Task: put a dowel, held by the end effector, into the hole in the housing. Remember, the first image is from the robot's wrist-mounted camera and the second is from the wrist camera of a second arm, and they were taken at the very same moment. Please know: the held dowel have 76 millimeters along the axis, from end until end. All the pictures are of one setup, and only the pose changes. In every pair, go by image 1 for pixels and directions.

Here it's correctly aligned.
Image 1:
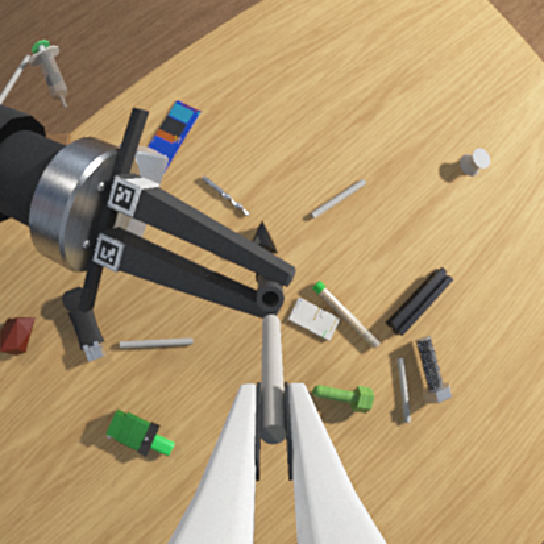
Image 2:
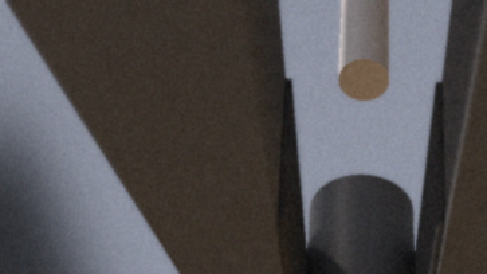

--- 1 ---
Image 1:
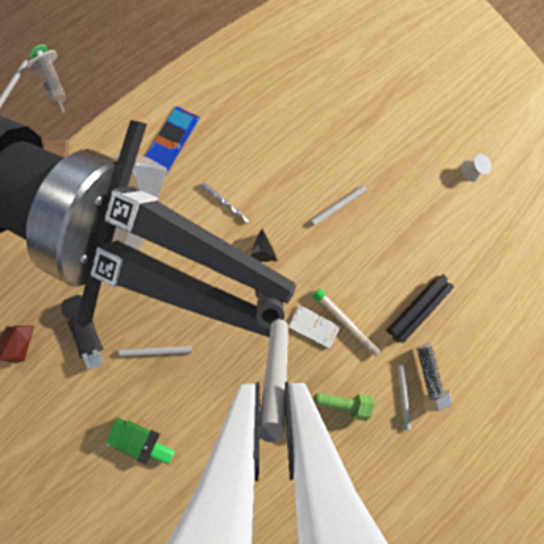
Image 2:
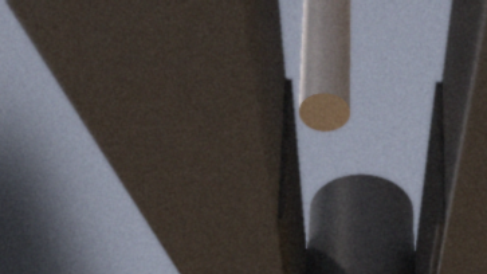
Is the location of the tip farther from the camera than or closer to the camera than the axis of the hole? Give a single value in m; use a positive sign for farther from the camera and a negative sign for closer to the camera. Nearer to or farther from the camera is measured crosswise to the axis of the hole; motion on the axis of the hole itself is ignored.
-0.0044

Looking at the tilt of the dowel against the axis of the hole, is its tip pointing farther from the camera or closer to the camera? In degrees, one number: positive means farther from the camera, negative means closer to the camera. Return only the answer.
2

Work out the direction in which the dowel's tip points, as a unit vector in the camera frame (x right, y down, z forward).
[0.05, -0.27, 0.96]

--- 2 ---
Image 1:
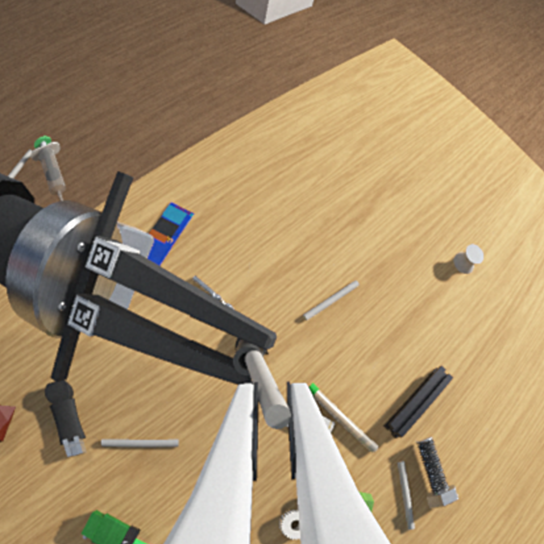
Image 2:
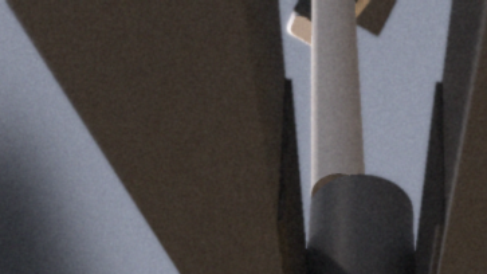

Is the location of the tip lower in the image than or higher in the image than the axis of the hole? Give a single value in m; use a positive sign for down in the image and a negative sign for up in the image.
-0.0022

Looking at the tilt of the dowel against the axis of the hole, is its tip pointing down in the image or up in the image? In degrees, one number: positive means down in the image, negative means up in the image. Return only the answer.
0

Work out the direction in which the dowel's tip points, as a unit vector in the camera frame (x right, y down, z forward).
[-0.12, -0.01, 0.99]

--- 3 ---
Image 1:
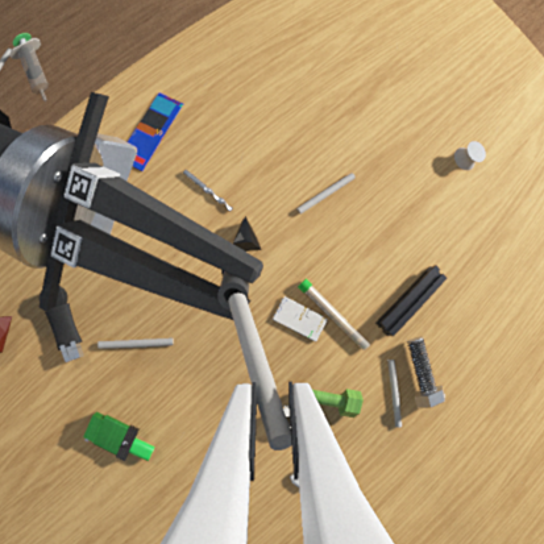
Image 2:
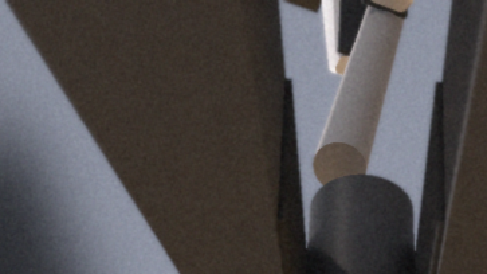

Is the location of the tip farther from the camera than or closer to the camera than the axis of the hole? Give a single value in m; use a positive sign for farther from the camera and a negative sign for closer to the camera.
-0.0028

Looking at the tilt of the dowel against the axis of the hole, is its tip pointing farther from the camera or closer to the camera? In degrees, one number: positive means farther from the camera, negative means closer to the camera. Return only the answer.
-9

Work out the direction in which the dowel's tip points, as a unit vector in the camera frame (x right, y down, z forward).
[-0.22, -0.48, 0.85]
